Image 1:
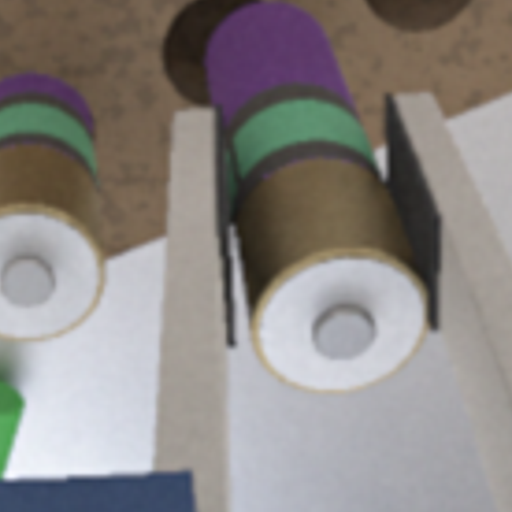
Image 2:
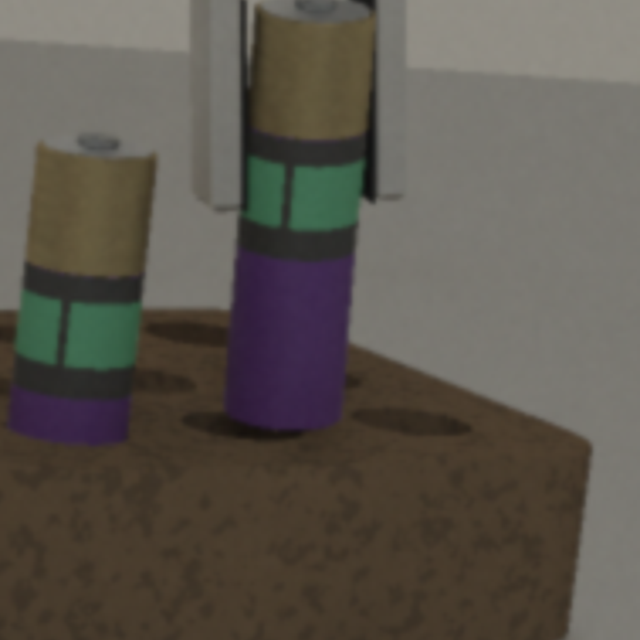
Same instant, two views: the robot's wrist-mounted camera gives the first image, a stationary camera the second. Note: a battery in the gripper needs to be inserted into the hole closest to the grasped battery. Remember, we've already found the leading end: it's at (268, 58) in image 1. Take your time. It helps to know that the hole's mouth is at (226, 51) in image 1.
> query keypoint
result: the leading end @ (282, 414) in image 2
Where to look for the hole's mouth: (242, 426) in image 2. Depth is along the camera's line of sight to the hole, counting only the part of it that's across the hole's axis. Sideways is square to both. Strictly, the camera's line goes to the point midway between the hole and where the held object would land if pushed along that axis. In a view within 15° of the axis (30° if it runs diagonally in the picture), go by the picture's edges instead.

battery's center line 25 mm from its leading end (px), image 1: (298, 167)
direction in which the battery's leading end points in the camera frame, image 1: [-0.07, -0.49, 0.87]
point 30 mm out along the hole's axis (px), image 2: (270, 180)
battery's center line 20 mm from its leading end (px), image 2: (295, 254)
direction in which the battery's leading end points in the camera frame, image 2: [-0.03, 0.94, 0.34]
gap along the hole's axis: 2 mm
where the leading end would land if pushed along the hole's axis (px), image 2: (280, 429)
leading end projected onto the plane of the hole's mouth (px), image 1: (265, 53)

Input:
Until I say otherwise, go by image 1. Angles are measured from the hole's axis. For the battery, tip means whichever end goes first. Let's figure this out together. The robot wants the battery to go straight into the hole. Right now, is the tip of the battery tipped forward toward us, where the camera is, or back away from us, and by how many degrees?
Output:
Forward toward us, 4 degrees.

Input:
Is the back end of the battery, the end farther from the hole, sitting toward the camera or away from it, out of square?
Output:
Away from it

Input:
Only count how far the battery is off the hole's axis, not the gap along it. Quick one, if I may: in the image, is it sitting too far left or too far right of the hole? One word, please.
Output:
right

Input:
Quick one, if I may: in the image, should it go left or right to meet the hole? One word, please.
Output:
left

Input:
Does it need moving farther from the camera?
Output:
No.

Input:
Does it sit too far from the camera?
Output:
Yes.

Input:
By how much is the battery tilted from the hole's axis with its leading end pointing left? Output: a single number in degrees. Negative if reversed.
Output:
-5

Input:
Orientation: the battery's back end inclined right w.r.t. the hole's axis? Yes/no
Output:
no

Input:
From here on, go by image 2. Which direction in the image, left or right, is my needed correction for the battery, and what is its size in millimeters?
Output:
Left, 5 mm
